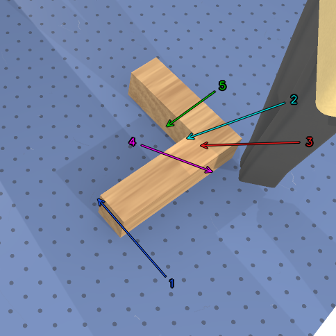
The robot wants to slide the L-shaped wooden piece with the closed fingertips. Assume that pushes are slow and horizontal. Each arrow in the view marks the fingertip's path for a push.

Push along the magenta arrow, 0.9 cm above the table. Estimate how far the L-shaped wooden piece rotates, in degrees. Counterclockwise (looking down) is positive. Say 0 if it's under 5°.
35
